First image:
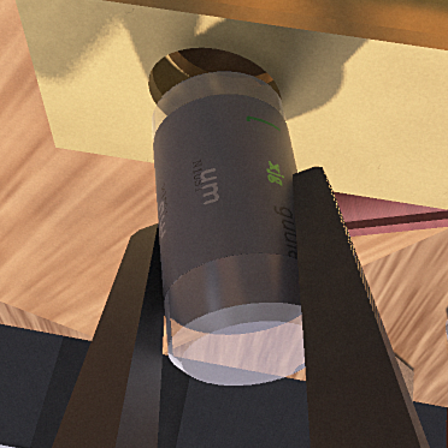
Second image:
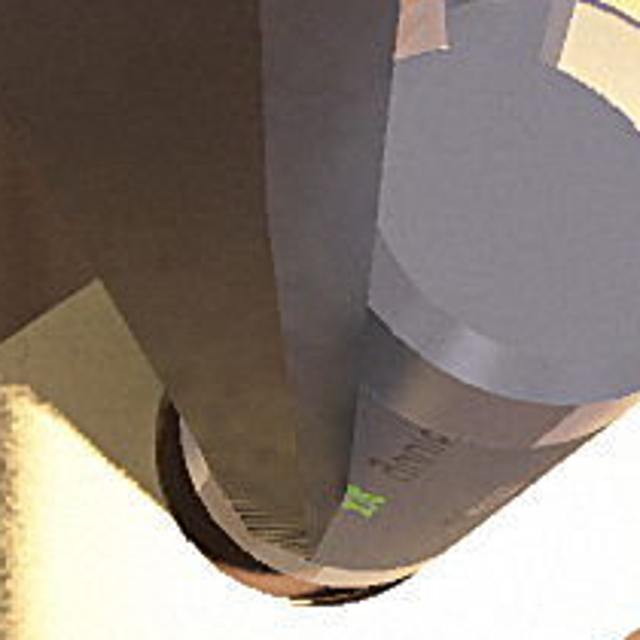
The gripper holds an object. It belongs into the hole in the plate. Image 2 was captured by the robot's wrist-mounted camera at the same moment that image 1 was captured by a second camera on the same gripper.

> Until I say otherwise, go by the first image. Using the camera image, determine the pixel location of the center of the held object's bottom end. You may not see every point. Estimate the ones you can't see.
x=217, y=113

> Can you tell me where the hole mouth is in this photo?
x=214, y=95

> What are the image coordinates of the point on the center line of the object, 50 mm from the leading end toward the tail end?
x=249, y=335

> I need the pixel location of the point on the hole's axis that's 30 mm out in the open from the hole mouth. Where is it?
x=185, y=219

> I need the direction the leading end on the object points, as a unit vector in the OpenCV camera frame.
[-0.11, -0.79, 0.61]

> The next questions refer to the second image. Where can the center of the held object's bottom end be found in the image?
x=335, y=434

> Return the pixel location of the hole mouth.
x=318, y=444

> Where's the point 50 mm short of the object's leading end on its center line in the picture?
x=533, y=196

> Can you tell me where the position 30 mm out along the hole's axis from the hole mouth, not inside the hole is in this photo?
x=342, y=427

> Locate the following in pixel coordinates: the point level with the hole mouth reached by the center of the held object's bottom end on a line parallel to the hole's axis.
x=332, y=436

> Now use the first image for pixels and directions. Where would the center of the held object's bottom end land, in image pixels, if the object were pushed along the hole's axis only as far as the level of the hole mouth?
x=220, y=96

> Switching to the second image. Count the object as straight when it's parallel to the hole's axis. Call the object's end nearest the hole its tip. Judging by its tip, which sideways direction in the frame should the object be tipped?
Right

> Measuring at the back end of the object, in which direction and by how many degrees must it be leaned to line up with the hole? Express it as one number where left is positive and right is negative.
+10°

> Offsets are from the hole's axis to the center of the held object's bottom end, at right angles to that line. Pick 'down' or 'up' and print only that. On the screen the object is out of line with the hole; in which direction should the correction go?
down

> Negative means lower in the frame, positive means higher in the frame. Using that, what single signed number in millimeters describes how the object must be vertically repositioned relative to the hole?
-0.7 mm

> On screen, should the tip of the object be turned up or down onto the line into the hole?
up

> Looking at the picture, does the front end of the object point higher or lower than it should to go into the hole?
lower

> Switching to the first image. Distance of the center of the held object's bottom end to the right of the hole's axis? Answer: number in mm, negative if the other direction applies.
1.4
